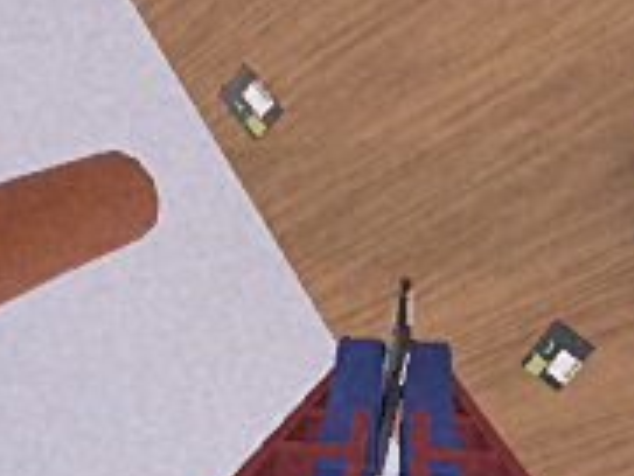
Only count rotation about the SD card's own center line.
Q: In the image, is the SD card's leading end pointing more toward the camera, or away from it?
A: Away
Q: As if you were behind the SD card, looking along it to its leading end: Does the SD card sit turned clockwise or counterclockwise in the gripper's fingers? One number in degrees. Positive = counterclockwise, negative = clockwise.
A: -8
